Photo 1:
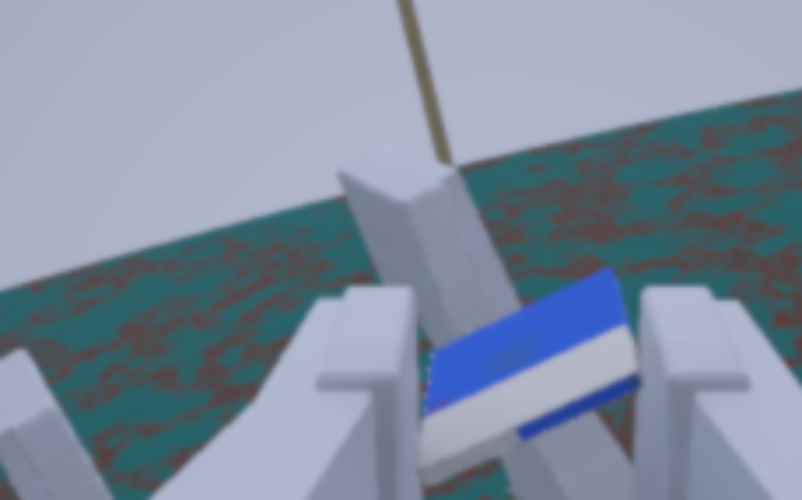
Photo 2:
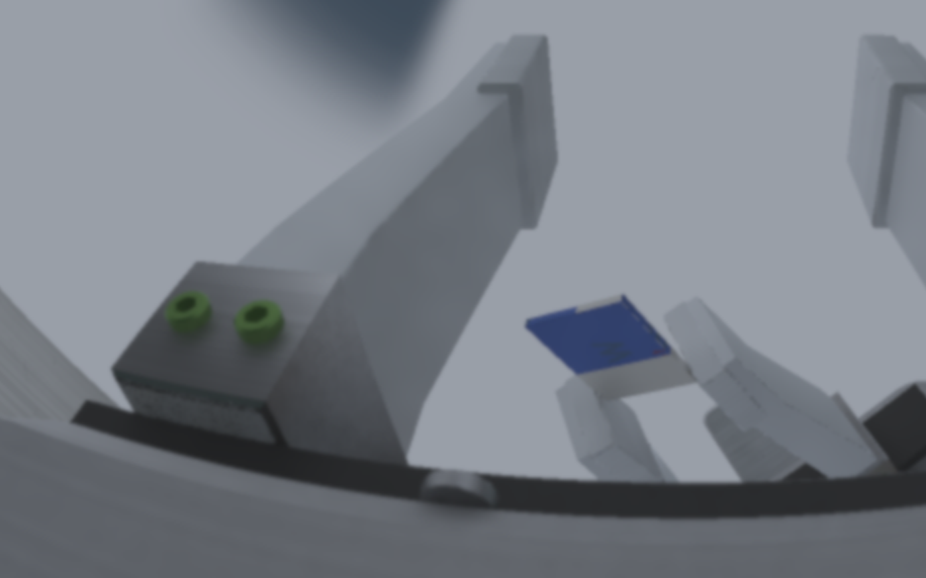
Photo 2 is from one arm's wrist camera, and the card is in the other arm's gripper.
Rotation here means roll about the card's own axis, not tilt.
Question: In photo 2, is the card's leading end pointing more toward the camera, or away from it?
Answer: Toward
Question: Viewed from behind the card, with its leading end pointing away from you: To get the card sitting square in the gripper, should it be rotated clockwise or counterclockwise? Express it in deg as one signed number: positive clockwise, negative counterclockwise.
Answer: 27
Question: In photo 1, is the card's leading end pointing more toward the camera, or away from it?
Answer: Away
